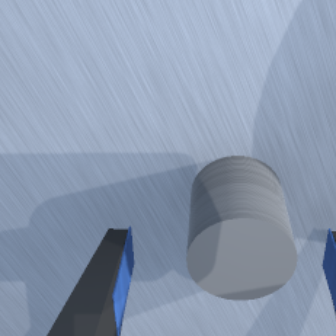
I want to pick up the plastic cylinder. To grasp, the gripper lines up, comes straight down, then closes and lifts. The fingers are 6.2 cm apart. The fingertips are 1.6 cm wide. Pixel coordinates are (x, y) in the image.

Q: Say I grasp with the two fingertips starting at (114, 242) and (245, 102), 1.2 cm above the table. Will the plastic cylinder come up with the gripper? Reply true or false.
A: false
